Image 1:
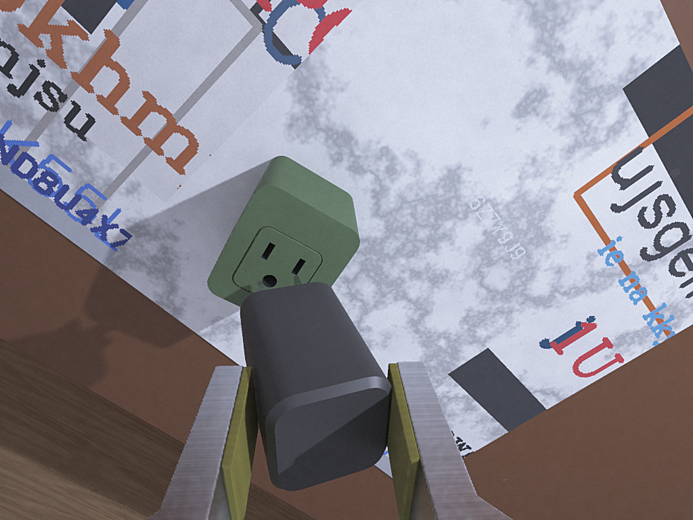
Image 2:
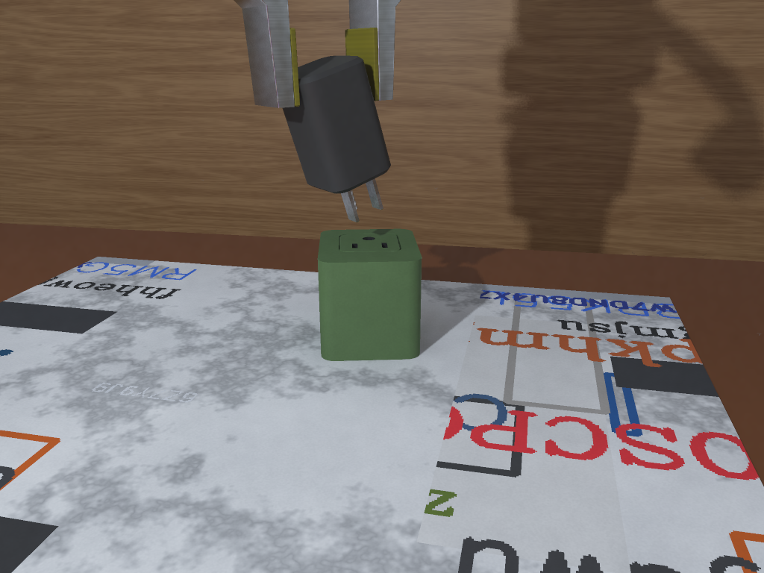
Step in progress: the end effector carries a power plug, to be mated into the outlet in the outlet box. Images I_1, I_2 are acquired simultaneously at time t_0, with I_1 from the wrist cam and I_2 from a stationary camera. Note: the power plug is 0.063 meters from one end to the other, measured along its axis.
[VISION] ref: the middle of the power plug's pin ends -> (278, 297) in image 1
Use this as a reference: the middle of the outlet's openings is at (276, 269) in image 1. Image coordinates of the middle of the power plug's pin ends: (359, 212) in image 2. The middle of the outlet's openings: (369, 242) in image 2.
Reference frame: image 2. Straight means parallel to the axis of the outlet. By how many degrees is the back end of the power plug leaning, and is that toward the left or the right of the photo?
14.7°, toward the left.
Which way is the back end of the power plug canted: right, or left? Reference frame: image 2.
It's canted left.
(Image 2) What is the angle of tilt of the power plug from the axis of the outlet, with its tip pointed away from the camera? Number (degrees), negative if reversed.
+9.1
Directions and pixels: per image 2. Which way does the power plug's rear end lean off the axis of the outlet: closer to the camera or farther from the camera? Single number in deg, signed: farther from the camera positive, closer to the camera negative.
-9.1
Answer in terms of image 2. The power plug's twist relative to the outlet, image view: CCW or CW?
CCW
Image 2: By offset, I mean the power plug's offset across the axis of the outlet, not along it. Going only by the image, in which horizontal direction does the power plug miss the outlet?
Leftward
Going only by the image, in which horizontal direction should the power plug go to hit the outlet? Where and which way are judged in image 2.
Rightward
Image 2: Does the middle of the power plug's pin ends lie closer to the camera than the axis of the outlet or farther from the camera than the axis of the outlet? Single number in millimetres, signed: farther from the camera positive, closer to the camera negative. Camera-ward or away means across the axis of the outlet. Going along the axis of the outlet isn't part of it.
+3.0
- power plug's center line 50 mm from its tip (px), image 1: (318, 399)
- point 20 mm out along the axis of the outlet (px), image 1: (270, 298)
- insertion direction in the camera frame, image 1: [-0.04, -0.45, 0.89]
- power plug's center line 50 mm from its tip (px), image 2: (326, 99)
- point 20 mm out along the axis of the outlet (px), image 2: (368, 196)
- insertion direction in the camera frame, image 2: [0.00, 0.94, 0.34]
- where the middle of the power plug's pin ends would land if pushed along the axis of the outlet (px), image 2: (360, 240)
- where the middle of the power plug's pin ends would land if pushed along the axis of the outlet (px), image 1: (282, 280)
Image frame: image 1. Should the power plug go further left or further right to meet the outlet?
left
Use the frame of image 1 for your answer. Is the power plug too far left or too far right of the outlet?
right
